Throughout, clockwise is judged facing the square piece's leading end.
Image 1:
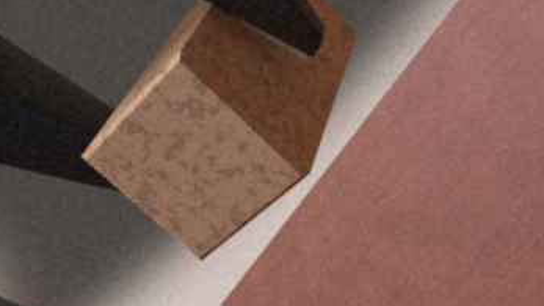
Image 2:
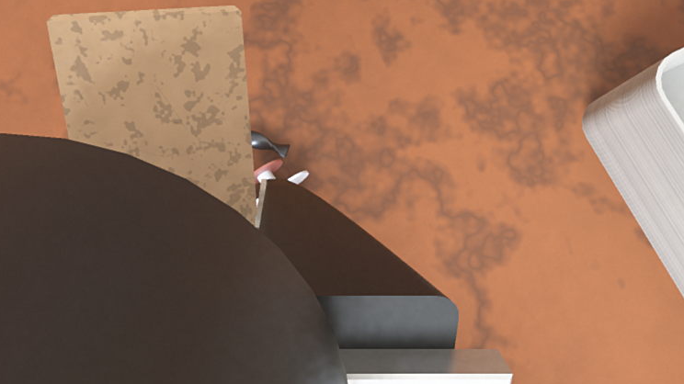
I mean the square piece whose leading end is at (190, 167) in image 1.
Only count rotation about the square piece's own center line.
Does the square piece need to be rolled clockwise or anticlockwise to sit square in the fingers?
Anticlockwise
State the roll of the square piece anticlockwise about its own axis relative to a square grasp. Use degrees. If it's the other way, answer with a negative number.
-14
